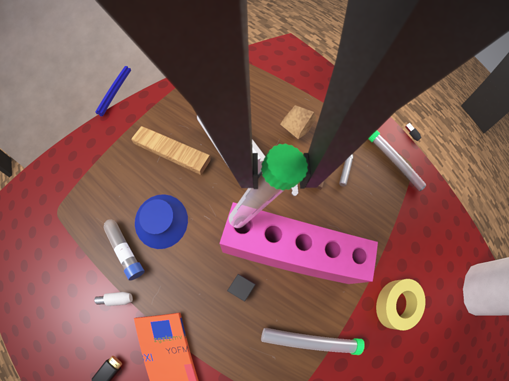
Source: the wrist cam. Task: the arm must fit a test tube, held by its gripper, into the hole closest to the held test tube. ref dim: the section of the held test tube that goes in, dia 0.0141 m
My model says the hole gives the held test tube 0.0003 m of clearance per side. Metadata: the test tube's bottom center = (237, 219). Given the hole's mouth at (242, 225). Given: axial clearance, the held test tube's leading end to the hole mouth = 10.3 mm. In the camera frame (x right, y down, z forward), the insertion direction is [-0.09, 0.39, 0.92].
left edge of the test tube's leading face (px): (229, 218)
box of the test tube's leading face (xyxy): [229, 211, 245, 227]
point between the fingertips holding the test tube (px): (278, 178)
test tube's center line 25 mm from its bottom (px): (244, 211)
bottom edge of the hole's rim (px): (242, 233)
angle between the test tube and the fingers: 16 degrees
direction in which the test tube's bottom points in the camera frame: [-0.27, 0.33, 0.91]
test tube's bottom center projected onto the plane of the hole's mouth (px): (237, 222)
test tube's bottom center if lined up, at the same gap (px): (242, 221)

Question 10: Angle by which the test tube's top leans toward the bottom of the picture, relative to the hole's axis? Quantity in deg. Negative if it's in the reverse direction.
3

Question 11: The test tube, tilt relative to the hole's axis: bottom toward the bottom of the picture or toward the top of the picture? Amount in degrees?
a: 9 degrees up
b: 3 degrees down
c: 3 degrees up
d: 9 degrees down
c

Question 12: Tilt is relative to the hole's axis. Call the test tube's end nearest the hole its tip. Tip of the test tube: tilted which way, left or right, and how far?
11° to the left

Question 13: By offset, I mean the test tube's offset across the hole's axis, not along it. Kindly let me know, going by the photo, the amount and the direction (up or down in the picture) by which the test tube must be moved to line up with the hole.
Down, 2 mm

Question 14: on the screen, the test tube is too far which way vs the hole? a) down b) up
b
